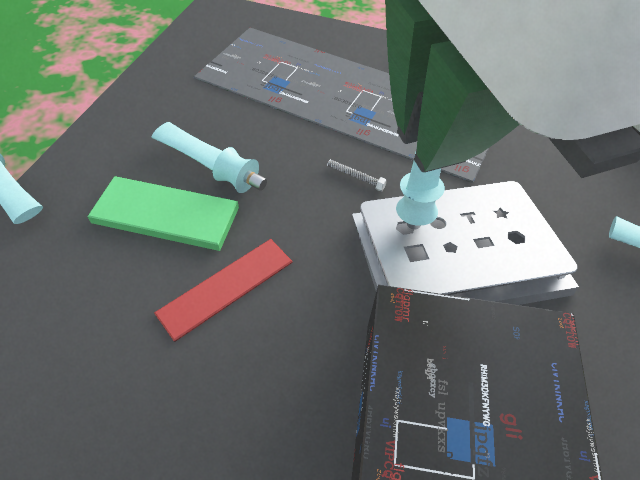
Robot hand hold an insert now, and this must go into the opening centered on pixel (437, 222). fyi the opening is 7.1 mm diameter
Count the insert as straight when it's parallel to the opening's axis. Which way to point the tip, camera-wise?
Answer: Toward the camera.
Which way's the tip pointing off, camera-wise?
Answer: Away from the camera.
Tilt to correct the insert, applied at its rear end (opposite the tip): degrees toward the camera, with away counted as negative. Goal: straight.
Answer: -3°
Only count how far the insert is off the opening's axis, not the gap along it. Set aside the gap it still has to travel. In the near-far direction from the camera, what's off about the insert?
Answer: It's too near the camera.
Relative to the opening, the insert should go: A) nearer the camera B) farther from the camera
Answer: B
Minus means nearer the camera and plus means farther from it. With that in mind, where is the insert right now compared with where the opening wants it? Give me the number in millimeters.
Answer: -5.3 mm
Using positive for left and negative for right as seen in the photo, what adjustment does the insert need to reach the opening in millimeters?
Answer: -10.4 mm
